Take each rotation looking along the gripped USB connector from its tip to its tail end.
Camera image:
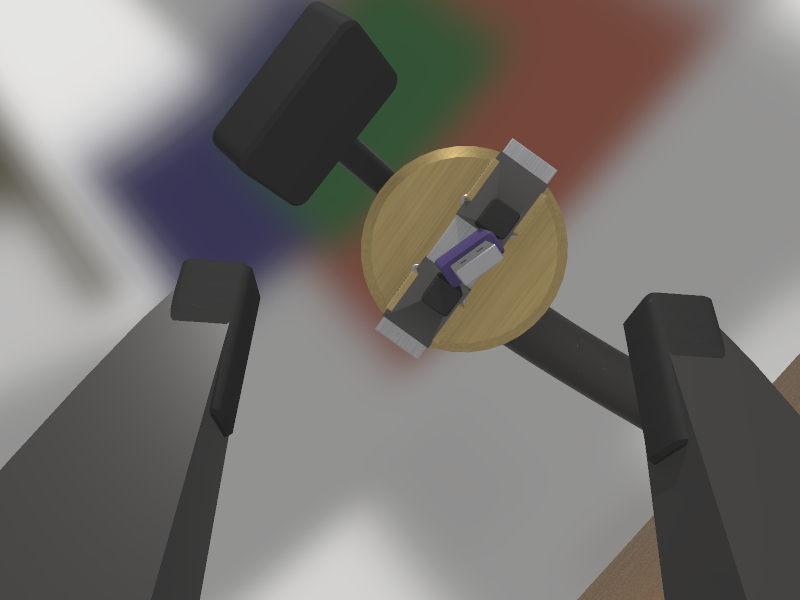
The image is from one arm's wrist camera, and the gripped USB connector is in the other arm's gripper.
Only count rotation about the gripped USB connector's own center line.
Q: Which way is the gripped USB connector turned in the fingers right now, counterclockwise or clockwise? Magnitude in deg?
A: Clockwise, 19°

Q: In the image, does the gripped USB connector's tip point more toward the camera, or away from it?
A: Toward

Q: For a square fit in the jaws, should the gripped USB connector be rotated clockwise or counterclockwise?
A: Counterclockwise
